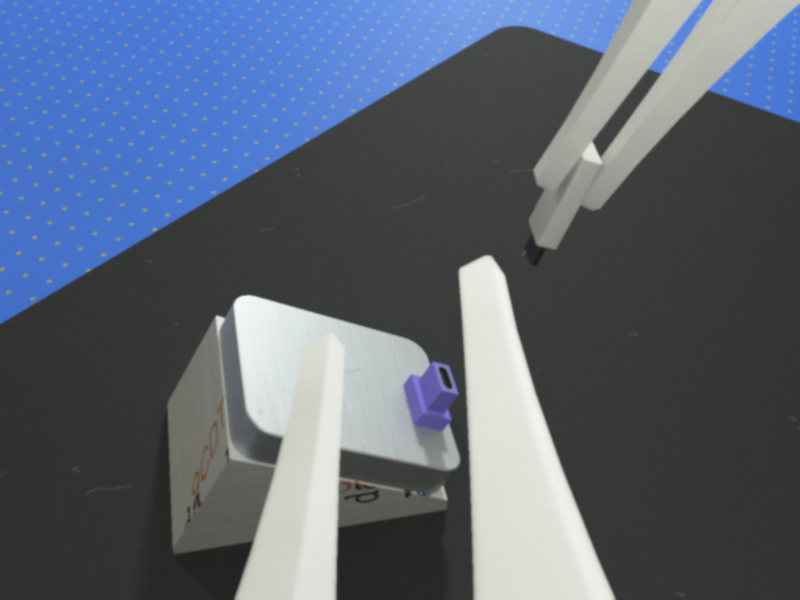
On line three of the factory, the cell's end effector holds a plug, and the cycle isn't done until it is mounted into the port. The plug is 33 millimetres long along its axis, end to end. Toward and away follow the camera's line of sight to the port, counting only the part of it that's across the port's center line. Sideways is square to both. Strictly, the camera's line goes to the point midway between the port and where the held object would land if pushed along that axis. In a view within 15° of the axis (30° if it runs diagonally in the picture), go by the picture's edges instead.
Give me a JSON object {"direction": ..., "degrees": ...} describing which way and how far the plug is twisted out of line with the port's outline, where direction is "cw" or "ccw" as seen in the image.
{"direction": "cw", "degrees": 7}
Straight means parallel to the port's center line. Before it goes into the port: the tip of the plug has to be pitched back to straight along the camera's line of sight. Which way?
Toward the lens
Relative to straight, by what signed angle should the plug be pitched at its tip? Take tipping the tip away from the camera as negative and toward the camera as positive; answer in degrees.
+7°
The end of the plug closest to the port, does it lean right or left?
It leans right.
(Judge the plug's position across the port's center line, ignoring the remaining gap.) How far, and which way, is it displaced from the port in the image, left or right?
1.4 mm left
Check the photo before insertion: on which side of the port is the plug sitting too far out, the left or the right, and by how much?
The left, 1.4 mm
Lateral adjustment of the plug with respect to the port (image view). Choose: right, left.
Right
